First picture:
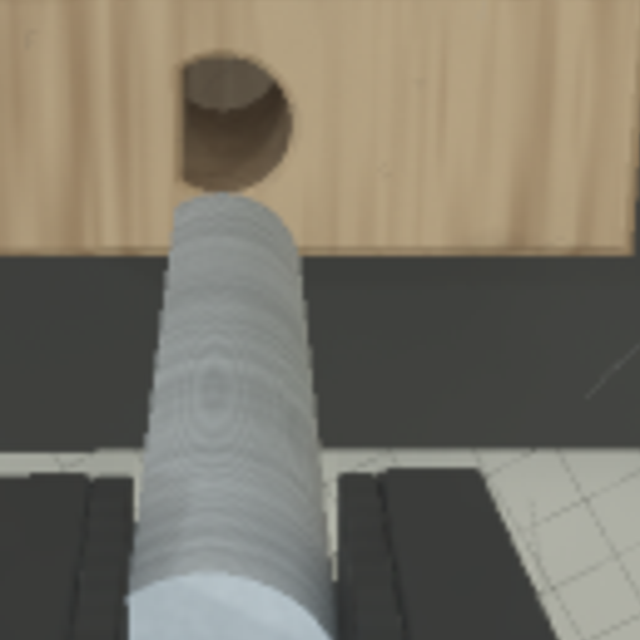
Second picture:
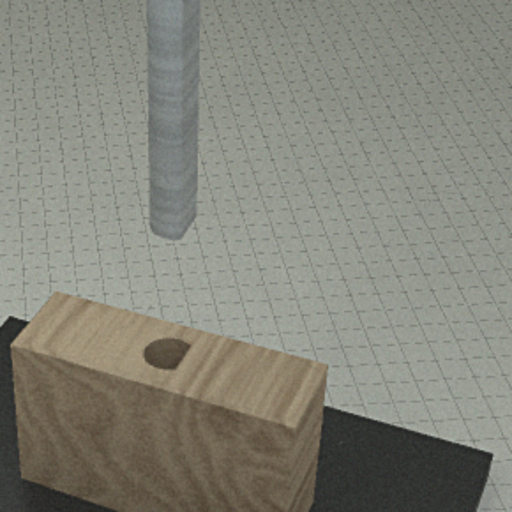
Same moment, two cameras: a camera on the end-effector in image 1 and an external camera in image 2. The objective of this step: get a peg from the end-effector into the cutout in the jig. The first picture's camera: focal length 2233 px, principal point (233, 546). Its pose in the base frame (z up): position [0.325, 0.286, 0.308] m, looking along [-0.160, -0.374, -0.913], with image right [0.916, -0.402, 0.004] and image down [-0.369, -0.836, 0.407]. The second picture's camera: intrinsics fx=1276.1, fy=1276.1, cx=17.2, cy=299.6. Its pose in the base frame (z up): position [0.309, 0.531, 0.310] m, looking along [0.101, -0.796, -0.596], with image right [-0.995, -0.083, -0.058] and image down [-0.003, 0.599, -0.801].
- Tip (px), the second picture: (175, 224)
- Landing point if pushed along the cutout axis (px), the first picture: (221, 153)
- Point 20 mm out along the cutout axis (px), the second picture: (169, 297)
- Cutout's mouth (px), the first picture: (222, 127)
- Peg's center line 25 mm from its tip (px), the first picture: (219, 345)
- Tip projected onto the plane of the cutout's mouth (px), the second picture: (173, 346)

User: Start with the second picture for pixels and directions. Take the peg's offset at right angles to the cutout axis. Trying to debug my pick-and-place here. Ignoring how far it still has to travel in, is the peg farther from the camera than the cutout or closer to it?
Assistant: Farther

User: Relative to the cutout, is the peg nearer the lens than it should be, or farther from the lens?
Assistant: Farther
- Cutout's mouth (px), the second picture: (169, 351)
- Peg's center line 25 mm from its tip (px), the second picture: (175, 148)
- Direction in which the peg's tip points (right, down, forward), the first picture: [0.00, -0.36, 0.93]
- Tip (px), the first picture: (221, 270)
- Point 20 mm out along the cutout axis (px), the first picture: (222, 173)

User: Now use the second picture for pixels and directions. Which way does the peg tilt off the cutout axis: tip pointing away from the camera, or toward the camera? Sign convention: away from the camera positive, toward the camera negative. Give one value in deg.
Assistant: +2.8

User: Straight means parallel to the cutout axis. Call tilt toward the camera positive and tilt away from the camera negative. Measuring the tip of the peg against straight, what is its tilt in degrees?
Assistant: -2.8°
